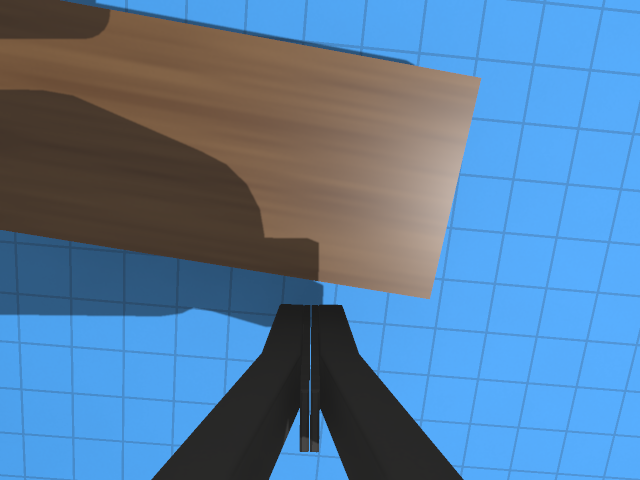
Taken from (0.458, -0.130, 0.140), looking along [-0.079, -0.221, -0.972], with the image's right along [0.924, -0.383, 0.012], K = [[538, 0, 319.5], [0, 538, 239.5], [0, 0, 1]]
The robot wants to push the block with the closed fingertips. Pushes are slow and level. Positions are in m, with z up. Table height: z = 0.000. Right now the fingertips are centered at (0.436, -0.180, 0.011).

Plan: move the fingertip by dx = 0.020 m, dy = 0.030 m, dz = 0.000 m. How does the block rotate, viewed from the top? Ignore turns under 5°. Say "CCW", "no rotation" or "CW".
CCW

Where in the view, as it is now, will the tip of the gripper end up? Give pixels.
(339, 190)
